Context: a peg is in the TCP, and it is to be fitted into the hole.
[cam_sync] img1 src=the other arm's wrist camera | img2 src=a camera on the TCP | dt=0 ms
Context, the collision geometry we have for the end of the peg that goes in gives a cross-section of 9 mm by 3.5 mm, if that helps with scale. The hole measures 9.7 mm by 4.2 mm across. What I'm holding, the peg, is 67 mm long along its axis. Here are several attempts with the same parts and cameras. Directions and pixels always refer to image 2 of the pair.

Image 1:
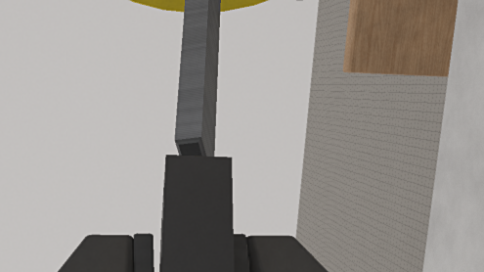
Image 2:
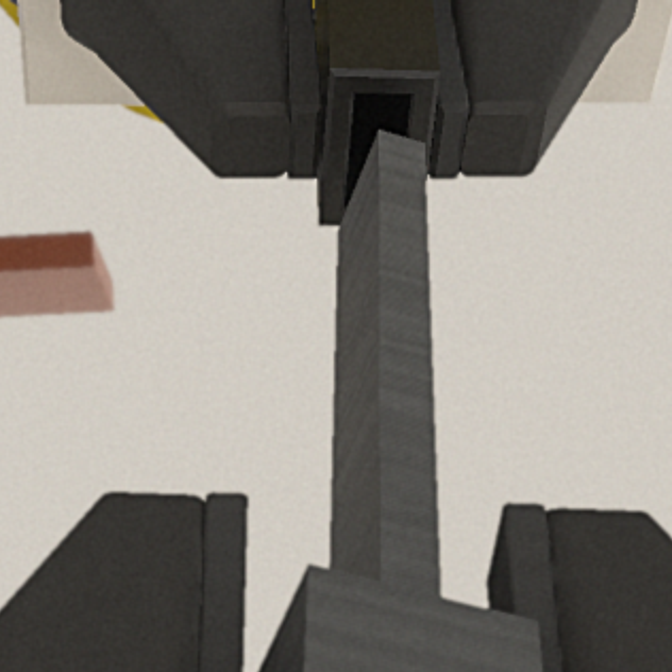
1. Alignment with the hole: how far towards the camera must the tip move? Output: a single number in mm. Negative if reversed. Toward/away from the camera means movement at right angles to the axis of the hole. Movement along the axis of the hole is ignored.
0
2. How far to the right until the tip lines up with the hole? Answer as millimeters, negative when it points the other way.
0
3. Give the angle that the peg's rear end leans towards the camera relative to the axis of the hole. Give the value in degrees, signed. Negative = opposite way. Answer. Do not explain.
0

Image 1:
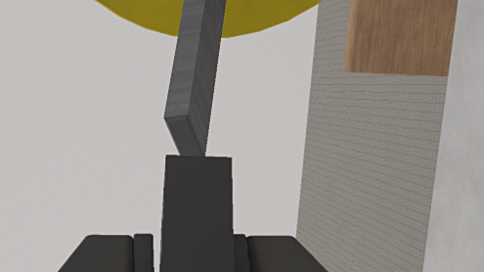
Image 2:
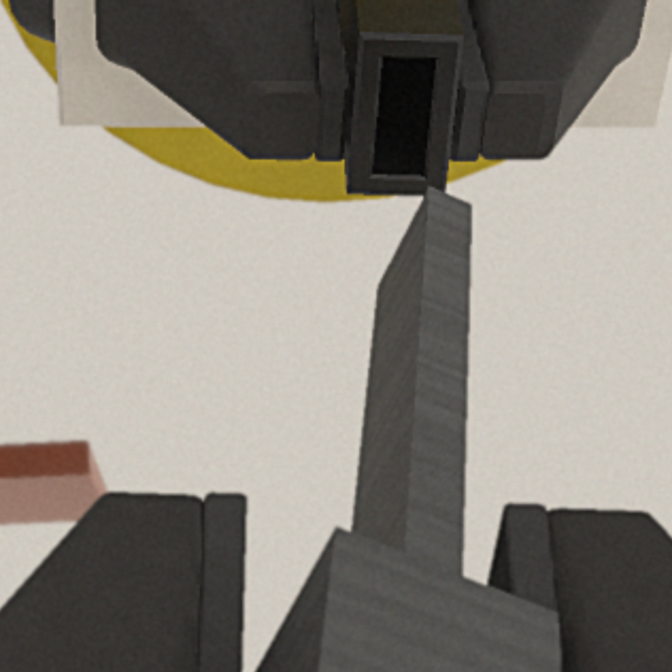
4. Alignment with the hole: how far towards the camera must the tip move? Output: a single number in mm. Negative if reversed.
5
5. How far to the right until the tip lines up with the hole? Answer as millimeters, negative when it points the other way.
0
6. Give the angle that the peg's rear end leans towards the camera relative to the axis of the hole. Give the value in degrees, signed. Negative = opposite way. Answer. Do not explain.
1

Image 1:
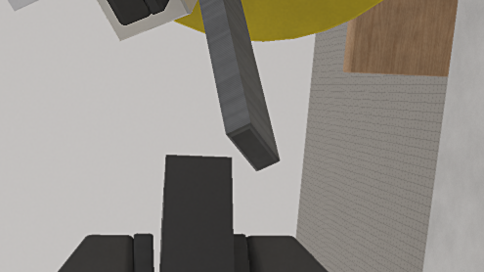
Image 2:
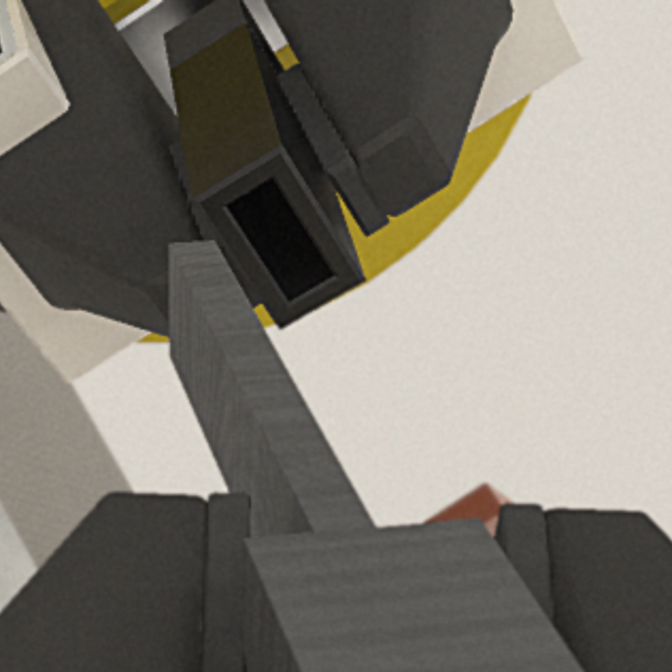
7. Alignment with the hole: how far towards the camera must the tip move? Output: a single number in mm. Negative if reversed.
0
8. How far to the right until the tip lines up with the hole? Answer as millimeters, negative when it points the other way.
8
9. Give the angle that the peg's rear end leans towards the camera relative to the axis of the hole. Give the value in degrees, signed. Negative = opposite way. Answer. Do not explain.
2

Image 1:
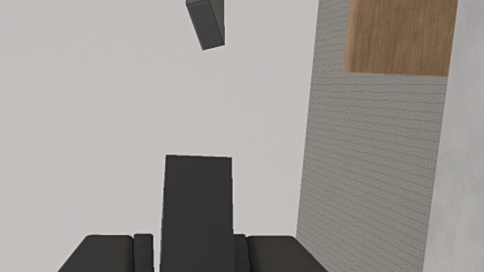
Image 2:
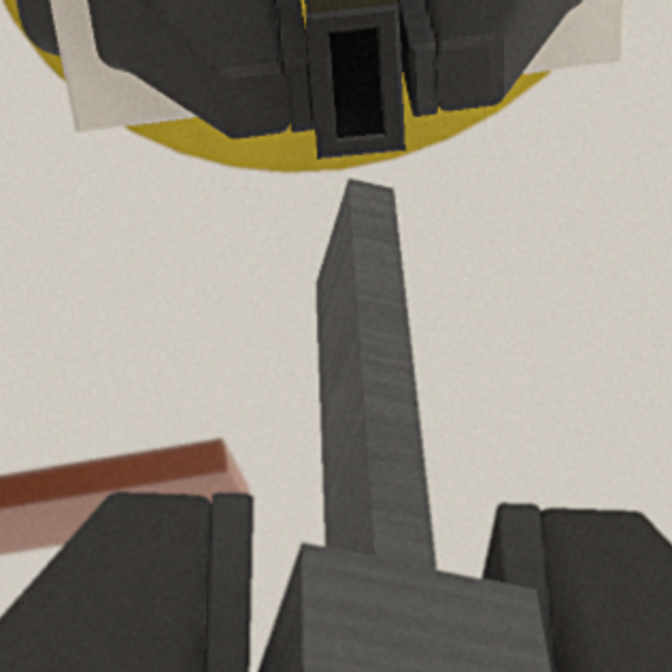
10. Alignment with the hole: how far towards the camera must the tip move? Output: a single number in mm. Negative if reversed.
-1
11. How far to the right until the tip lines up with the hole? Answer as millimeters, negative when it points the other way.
1
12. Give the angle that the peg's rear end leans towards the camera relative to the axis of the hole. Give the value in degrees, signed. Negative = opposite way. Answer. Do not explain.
0
